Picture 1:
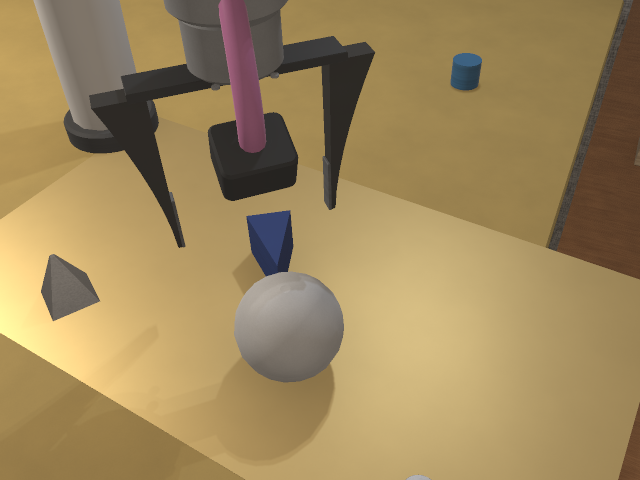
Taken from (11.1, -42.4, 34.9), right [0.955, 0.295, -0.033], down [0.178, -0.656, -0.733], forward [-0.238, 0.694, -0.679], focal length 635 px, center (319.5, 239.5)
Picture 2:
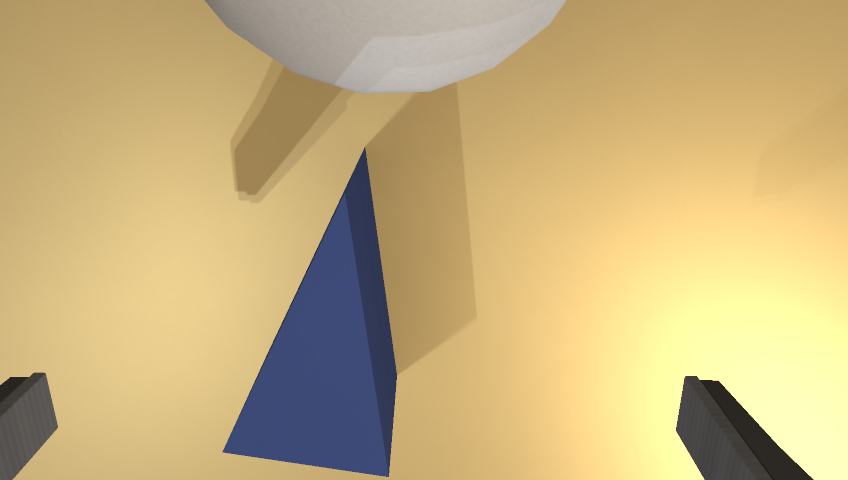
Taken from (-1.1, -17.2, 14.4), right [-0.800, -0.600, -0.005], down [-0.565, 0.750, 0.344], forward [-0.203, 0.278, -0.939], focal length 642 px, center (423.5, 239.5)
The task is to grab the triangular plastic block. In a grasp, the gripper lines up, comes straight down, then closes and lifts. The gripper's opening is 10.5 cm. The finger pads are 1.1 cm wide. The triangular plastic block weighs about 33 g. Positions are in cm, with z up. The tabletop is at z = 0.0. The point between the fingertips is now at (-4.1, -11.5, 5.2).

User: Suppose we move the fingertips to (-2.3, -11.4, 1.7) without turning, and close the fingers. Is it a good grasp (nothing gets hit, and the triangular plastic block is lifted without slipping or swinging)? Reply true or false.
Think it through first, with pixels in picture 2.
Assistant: Open fingertips: (62, 266) and (554, 268)
Their height above the table: 1.7 cm
Way in: clear.
The fingers overlap it by 2.1 cm from their tips.
Width at the pads: 1.5 cm
Once gripped, the pads press on it about 15° from head-on.
Weight: about 33 g
Center of mass: (331, 335), 1.5 cm horizontally from the middle of where it's gripped
The pads can hold that.
Answer: true

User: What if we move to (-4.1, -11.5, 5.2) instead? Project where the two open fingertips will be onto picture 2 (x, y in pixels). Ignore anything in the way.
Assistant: (52, 401) and (677, 404)

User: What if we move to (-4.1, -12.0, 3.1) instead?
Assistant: (121, 322) and (654, 325)

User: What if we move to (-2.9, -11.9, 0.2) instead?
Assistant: (131, 241) and (577, 242)

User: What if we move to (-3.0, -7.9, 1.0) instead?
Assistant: (40, 377) and (474, 379)

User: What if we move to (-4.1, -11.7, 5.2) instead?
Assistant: (56, 394) and (683, 397)
